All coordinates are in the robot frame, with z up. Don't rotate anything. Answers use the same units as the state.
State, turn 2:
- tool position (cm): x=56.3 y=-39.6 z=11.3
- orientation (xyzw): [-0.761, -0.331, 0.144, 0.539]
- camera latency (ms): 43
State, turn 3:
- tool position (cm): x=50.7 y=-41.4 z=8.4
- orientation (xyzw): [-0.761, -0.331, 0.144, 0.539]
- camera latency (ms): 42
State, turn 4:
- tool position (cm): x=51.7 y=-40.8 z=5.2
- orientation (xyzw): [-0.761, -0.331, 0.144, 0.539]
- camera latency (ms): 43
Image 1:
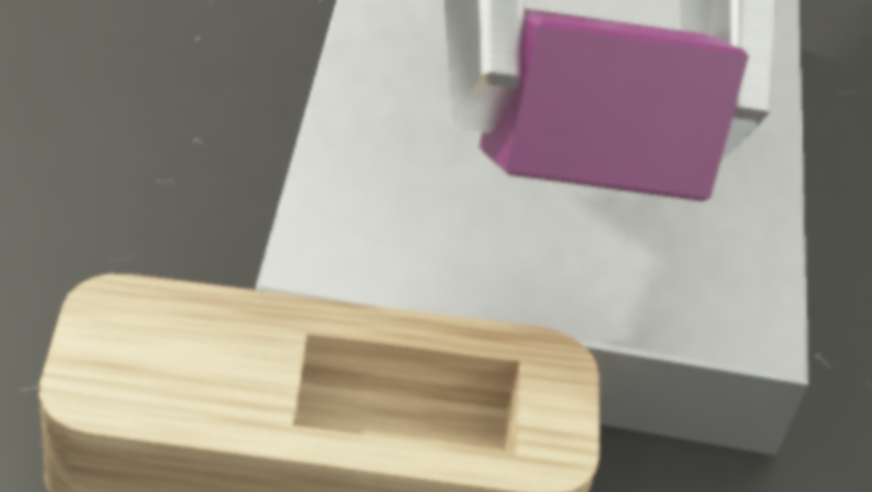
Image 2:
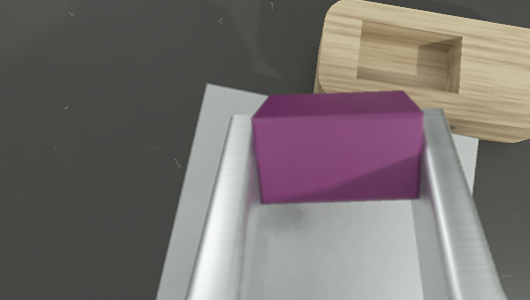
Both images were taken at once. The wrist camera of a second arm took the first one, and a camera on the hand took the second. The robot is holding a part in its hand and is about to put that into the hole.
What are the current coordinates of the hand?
x=51.7 y=-40.8 z=5.2
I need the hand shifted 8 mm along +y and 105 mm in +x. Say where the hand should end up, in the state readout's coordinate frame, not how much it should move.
x=62.2 y=-40.0 z=5.2
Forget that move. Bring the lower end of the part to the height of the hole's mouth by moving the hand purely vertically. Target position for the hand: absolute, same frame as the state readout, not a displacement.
x=51.7 y=-40.8 z=3.1
